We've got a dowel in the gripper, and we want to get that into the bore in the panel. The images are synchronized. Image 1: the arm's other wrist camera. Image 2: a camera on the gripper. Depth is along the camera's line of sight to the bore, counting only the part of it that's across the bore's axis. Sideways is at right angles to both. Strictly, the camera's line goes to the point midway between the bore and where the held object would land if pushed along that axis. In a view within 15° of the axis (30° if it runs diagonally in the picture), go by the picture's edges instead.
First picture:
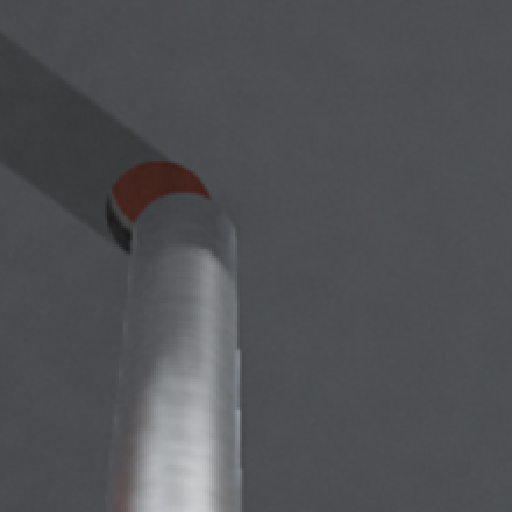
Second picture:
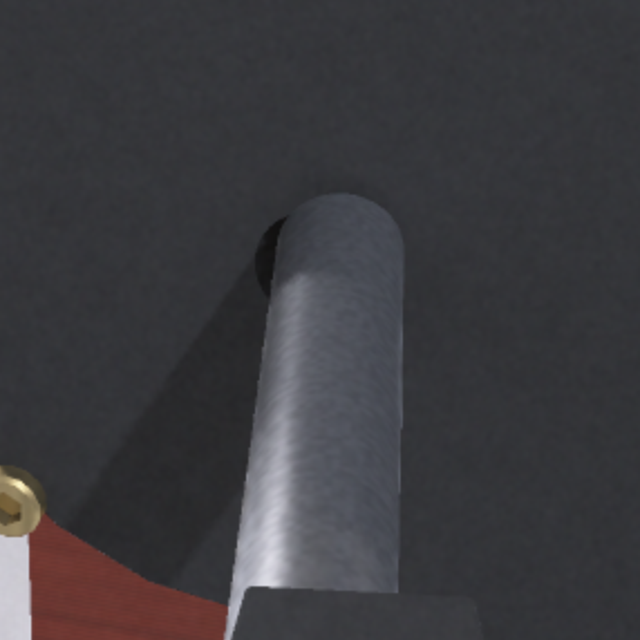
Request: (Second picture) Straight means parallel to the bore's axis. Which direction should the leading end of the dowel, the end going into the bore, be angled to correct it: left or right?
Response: right
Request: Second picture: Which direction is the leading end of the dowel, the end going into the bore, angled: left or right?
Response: left
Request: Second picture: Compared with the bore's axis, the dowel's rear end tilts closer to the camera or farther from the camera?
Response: closer
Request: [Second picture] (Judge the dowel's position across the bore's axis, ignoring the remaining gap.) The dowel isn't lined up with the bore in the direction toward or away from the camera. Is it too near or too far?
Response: Too near
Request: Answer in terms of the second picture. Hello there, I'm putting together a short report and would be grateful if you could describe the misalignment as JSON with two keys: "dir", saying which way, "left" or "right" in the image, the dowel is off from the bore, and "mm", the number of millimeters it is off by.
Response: {"dir": "right", "mm": 0.6}
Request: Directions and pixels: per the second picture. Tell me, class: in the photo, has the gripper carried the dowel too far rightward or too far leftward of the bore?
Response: It has carried it too far rightward.
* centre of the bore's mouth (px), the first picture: [159, 212]
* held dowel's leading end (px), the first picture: [184, 239]
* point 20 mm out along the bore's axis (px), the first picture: [151, 315]
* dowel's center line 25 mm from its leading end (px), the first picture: [174, 473]
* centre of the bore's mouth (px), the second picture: [317, 270]
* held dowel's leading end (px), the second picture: [340, 250]
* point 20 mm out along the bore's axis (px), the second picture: [208, 490]
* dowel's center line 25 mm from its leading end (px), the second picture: [318, 545]
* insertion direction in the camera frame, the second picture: [0.23, -0.37, 0.90]
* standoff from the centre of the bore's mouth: 0.8 mm
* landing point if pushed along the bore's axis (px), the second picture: [343, 243]
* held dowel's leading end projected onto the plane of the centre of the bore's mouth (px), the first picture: [184, 236]
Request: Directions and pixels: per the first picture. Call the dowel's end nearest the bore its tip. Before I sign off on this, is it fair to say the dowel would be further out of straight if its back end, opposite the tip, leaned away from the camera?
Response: Yes
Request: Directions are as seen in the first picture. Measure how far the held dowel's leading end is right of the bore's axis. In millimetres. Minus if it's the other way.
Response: 1.6
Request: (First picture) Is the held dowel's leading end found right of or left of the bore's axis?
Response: right
